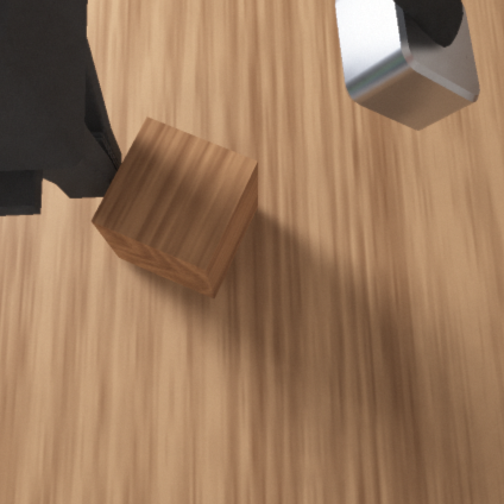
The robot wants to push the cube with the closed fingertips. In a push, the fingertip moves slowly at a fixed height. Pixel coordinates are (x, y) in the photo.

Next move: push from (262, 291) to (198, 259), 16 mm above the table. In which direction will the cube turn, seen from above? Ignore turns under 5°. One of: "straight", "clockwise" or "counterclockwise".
clockwise
